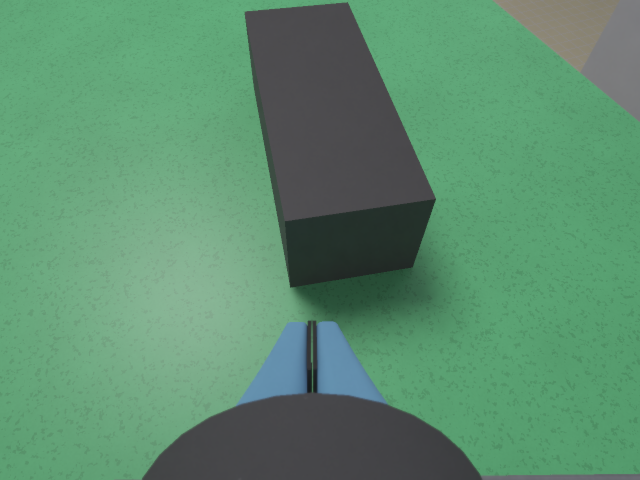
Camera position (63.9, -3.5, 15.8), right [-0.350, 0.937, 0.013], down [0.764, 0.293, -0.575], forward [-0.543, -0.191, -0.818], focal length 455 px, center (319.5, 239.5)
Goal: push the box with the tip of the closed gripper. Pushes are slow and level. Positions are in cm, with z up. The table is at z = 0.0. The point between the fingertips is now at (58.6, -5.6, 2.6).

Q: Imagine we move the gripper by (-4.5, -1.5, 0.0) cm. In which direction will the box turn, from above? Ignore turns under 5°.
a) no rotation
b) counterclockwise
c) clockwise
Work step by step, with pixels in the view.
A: The push goes from (312, 334) to (317, 214).
In the view, it goes mostly up.
The center of mass is at (322, 129). Projected to the push's height, it's at (322, 121).
The push's line passes through the center of mass.
Pushing up, through the center of mass, slides it with almost no turn.
Answer: a
